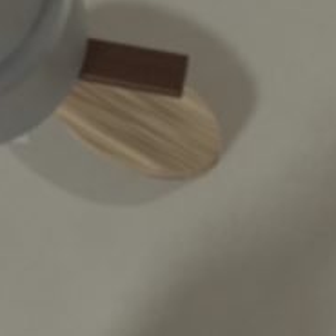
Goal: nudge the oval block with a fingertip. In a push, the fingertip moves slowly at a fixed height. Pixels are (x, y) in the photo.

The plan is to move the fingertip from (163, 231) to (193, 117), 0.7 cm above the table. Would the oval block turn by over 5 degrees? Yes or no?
Yes
